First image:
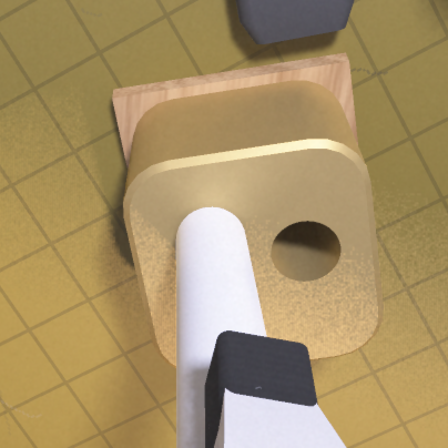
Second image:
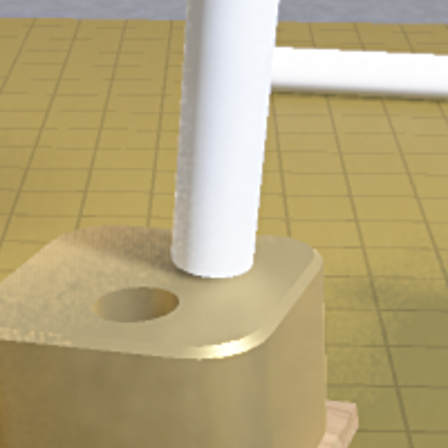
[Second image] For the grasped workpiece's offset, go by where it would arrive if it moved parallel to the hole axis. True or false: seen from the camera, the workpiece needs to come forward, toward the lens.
True
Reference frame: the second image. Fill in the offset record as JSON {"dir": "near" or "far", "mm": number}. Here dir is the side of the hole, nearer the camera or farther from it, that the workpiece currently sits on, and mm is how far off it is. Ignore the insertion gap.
{"dir": "far", "mm": 15.4}
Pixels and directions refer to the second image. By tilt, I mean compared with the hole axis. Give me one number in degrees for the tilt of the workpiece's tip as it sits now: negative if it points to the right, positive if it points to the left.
+7°
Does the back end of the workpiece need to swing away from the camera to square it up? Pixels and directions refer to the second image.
Yes
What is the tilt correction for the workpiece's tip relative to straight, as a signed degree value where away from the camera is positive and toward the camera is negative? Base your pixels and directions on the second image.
-6°
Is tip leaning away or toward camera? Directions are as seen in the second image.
away
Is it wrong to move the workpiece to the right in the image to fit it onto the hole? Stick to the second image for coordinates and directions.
Yes
